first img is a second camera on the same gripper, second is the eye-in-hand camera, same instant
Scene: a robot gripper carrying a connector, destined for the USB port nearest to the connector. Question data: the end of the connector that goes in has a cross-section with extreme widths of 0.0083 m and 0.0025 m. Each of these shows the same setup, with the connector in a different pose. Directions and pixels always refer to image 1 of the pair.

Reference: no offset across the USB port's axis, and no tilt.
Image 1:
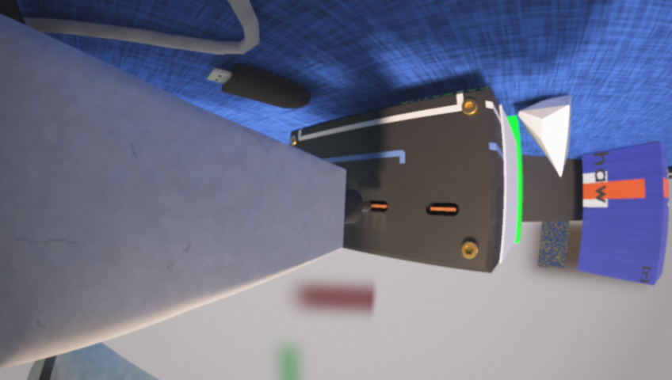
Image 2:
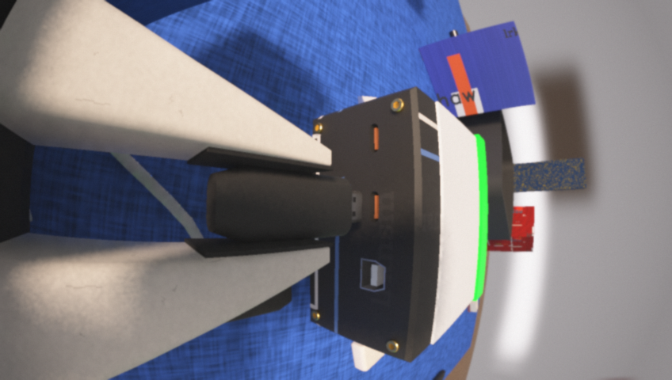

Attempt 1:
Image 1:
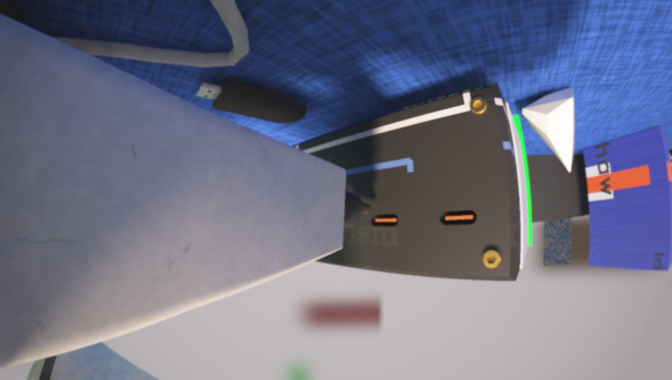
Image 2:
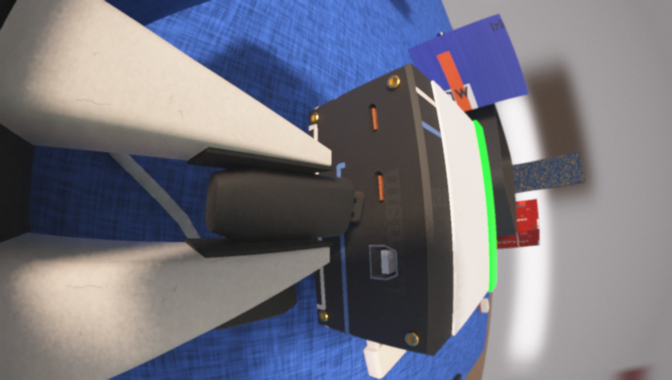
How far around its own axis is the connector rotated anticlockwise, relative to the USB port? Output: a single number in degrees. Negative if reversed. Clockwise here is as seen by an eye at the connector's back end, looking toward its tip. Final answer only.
-18
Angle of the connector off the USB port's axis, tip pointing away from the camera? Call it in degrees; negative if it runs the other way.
0
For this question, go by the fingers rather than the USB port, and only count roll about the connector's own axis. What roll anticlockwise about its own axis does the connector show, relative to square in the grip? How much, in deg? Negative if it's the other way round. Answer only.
-12
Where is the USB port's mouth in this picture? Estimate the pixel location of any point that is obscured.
x=383, y=220
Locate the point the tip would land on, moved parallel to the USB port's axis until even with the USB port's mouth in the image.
x=368, y=205

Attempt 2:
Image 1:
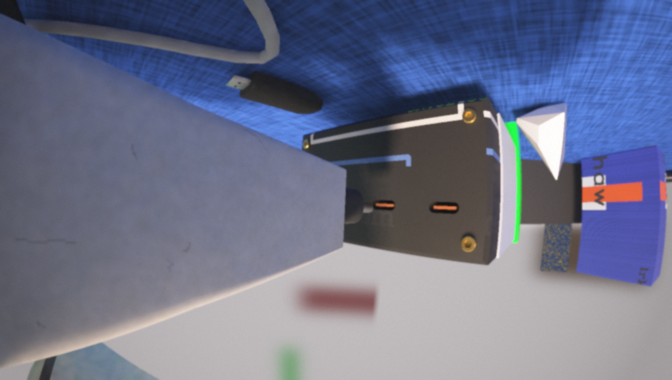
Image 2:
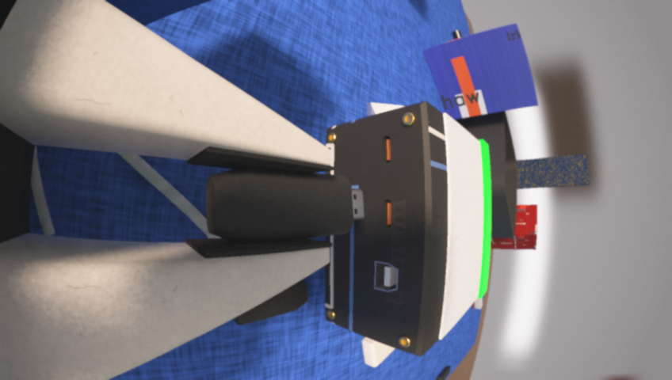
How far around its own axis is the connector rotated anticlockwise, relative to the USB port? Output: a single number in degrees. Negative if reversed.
5
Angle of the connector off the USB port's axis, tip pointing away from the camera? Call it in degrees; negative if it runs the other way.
-1
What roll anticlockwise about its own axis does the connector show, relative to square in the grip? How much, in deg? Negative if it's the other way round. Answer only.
5
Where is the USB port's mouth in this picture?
x=383, y=205
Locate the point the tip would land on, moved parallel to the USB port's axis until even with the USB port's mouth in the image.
x=390, y=208

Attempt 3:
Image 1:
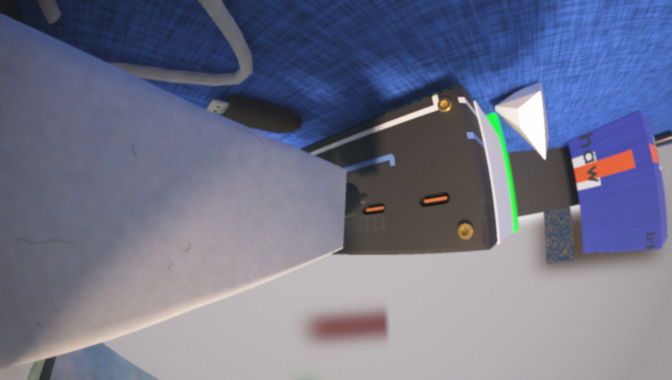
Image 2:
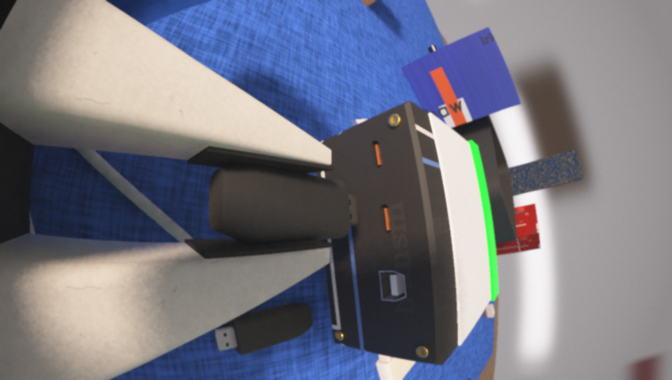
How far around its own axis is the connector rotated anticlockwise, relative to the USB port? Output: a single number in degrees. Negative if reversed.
-1
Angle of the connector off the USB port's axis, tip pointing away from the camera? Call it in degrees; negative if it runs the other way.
2
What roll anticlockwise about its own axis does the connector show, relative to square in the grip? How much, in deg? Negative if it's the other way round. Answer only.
8
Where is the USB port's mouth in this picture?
x=373, y=208
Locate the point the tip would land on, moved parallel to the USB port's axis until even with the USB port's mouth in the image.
x=380, y=200

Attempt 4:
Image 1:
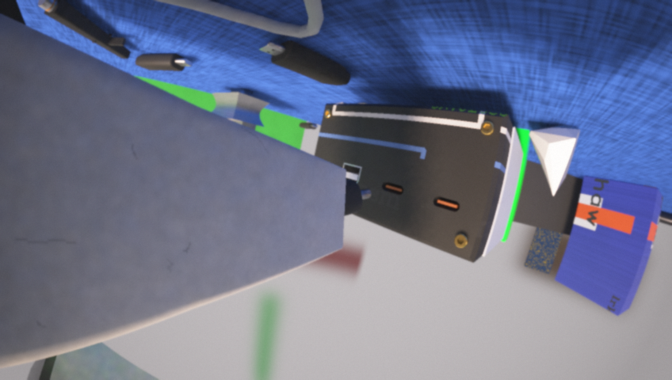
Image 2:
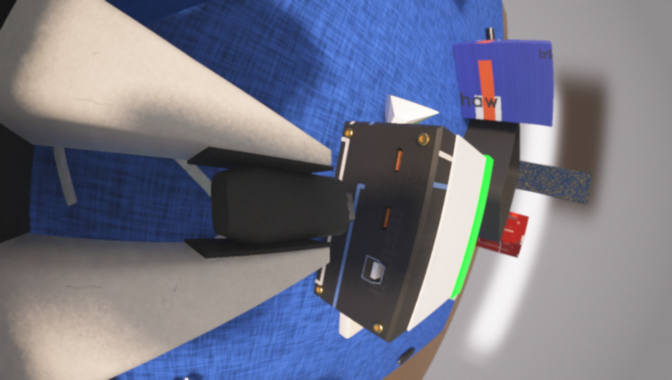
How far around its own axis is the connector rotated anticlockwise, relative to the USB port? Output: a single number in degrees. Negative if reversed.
23
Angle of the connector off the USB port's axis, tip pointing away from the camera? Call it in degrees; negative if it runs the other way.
1
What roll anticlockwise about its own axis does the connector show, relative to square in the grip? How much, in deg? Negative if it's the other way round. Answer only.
10
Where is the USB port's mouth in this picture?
x=392, y=188
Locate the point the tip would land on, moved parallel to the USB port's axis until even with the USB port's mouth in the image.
x=401, y=197
